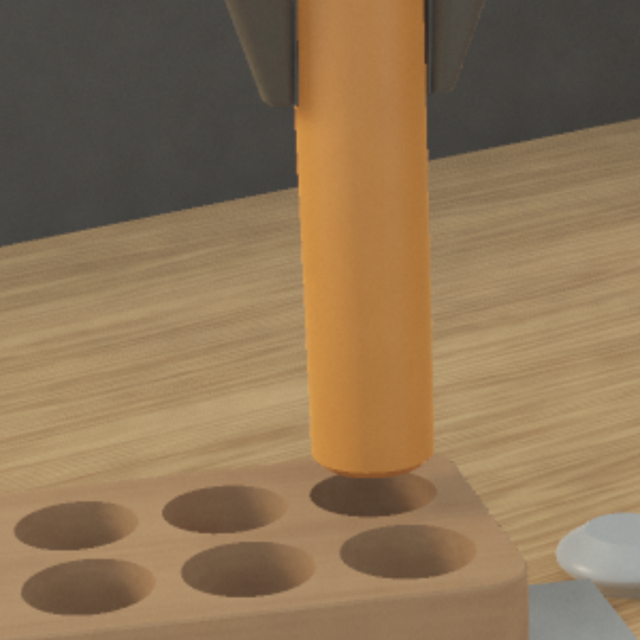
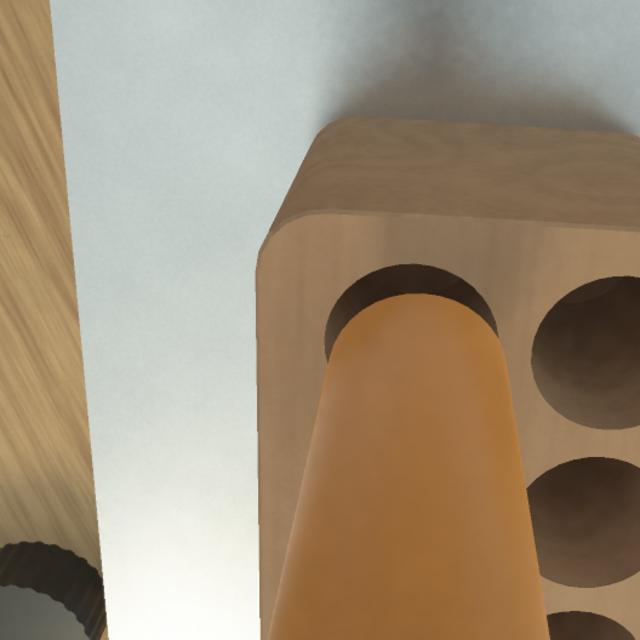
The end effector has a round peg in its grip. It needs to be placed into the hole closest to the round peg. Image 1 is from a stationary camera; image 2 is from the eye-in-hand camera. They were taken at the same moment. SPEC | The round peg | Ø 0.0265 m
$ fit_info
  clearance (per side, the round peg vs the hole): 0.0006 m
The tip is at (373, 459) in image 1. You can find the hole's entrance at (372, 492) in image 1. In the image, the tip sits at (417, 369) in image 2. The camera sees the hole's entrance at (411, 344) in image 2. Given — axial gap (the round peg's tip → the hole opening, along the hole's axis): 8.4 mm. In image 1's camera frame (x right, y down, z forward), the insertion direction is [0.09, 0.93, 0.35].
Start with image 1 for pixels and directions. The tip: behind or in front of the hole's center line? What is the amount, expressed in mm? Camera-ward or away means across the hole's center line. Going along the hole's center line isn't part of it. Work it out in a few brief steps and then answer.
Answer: Image 1: tip at (373, 459), hole at (372, 492)
Image 2: tip at (417, 369), hole at (411, 344)
Let g be the gap along the axis, d the offset away from image 1's camera, and s the offset to the right in image 1
s ≈ 0.4 mm
In image 1 it looks 7.3 mm out along the axis: 0.93 g + 0.38 d = 7.3
In image 2 it looks 1.1 mm across the axis (right is positive): -0.98 d + 0.21 s = 1.1
Solving: g = 8.3 mm, d = -1.0 mm
Answer: in front, 1.0 mm

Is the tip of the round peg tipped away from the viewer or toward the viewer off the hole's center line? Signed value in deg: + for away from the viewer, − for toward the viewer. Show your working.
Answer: If it were straight, the round peg would be seen about 69° from end-on
It's seen about 69° from end-on
Its back end leans 69 - 69 = 0°
Answer: 0

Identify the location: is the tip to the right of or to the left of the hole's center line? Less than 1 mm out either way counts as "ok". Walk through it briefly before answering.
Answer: Tip at (373, 459), hole at (372, 492)
Gap along the axis ≈ 8.4 mm
Pushed straight in, it lands at (374, 494)
Its miss has a component of 1.8 px to the right
Scale that way ≈ 4.6 px/mm
Offset = 1.8 / 4.6 = 0.4 mm
Answer: ok
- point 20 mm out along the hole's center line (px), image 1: (369, 407)
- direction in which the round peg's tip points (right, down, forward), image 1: [0.09, 0.93, 0.35]
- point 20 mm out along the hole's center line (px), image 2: (408, 409)
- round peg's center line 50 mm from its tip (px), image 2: (411, 604)
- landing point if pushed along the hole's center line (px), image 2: (418, 344)
